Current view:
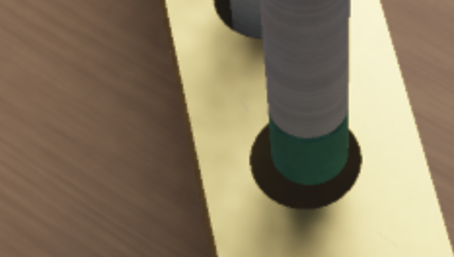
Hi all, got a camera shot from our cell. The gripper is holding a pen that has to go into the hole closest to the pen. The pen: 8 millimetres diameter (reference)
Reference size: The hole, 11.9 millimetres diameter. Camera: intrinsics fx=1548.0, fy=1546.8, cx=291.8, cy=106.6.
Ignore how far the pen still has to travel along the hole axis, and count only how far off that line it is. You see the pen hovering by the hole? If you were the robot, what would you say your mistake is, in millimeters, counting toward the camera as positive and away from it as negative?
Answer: +0.8 mm
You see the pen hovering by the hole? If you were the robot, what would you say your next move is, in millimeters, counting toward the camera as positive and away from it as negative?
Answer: -0.8 mm
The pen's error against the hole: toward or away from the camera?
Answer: Toward
